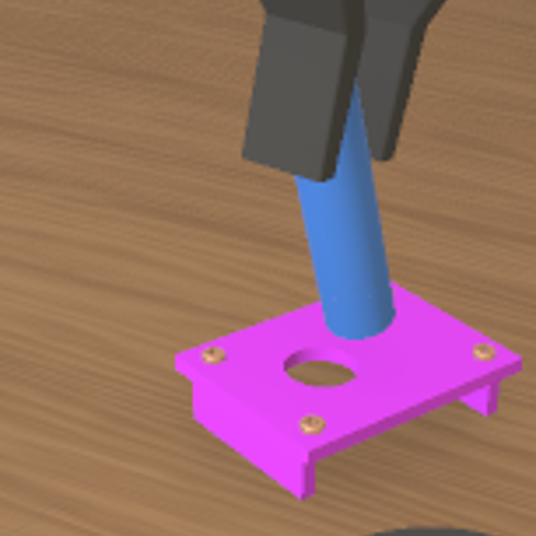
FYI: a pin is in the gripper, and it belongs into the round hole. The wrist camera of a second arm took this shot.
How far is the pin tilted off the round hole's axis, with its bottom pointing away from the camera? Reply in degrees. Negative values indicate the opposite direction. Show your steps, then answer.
If it were straight, the pin would be seen about 61° from end-on
It's seen about 49° from end-on
Its back end leans 61 - 49 = 12° nearer to the camera, so its bottom points further from the camera
=> 12

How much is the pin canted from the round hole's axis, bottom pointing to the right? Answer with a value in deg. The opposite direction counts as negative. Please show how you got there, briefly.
Bottom at (360, 315)
30 mm back along its center line: (336, 189)
If it were straight, that would be at (368, 171)
The difference has a component of 30.8 px to the left
At about 5.6 px/mm, that's 30.8 / 5.6 = 5.5 mm
Its back end leans asin(5.5 / 30) = 11° that way, so its bottom points to the right
=> 11

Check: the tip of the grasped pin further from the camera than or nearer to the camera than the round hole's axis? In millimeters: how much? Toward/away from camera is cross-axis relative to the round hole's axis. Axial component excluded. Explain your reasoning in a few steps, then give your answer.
Bottom at (360, 315), round hole at (321, 367)
Gap along the axis ≈ 11.2 mm
Pushed straight in, it lands at (357, 366)
Its miss has a component of 2.7 px further from the camera
Scale that way ≈ 2.68 px/mm
Offset = 2.7 / 2.68 = 1.0 mm
=> Further, 1.0 mm
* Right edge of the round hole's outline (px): (359, 369)
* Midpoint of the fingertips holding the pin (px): (320, 158)
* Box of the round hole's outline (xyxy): [283, 347, 359, 387]
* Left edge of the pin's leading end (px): (324, 319)
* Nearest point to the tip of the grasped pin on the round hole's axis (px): (323, 316)
